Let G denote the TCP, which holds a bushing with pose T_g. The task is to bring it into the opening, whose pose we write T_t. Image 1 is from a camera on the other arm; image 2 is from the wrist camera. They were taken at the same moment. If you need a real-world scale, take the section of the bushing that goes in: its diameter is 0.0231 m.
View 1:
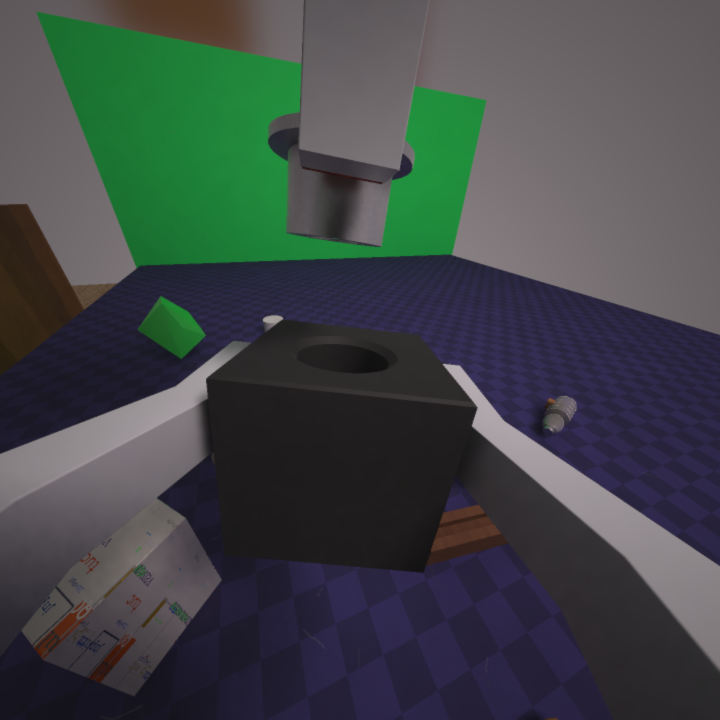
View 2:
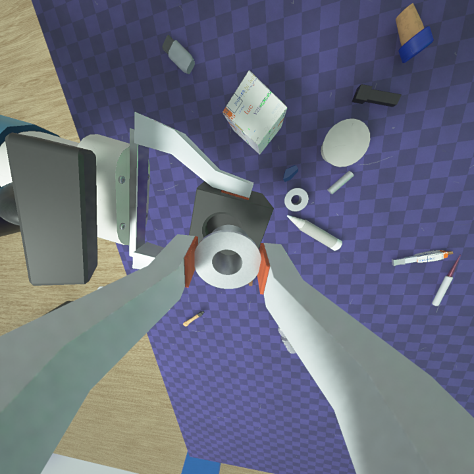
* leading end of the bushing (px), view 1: (334, 240)
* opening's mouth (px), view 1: (344, 351)
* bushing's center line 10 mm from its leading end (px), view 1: (339, 192)
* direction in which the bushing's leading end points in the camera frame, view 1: [-0.13, 0.91, 0.39]
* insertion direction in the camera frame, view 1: [-0.11, 0.92, 0.37]
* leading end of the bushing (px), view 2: (229, 244)
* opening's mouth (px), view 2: (222, 231)
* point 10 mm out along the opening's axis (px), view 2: (221, 237)
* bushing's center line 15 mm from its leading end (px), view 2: (227, 259)
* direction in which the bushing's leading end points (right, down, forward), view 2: [0.03, -0.45, 0.89]
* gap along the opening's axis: 27 mm
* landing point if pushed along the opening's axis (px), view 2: (229, 226)
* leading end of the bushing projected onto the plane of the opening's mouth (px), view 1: (326, 344)
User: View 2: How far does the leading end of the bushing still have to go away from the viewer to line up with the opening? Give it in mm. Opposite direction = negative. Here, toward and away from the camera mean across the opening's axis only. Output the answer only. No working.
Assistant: +4
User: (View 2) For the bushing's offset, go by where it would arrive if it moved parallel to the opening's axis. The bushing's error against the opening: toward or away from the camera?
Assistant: Toward
